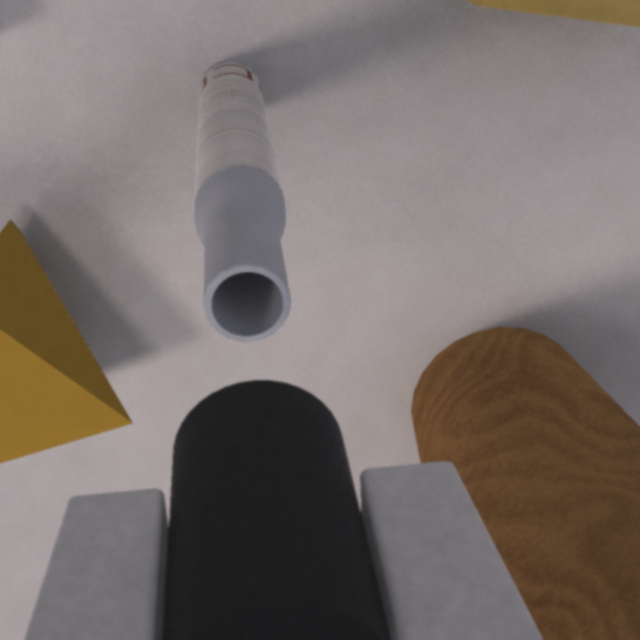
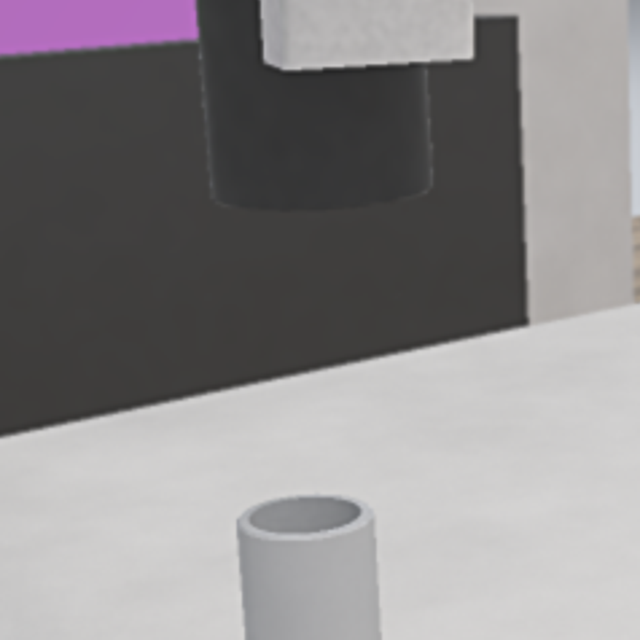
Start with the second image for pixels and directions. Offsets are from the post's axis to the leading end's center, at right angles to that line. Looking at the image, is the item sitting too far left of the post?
No
